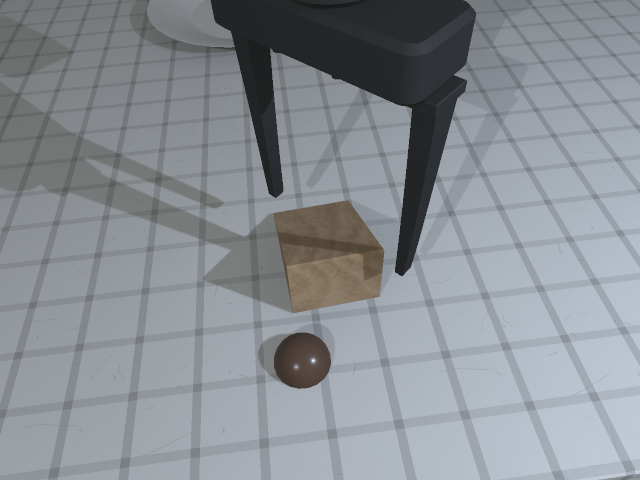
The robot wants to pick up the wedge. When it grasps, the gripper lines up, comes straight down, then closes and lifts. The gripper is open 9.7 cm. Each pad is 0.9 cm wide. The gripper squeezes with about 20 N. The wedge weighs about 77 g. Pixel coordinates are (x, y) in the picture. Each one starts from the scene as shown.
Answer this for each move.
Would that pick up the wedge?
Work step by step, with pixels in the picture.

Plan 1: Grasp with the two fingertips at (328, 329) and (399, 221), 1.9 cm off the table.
Way in: clear.
The fingers overlap it by 2.8 cm from their tips.
They meet a corner or a slope.
That's too steep for friction to hold.
Answer: No

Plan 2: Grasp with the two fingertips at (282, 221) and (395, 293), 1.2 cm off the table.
Way in: a finger hits the wedge at (279, 223).
Answer: No
